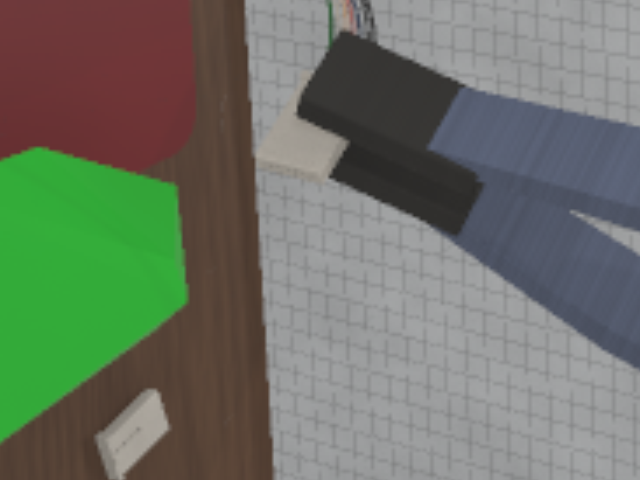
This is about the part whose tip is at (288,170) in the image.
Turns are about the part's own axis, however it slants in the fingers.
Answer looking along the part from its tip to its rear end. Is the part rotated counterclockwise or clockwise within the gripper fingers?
Counterclockwise
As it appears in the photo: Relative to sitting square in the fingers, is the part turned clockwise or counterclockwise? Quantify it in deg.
Counterclockwise, 19 degrees
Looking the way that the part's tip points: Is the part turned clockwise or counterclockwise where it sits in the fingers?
Clockwise
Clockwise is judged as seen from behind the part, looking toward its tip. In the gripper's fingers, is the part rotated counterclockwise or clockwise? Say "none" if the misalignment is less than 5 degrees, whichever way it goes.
Clockwise
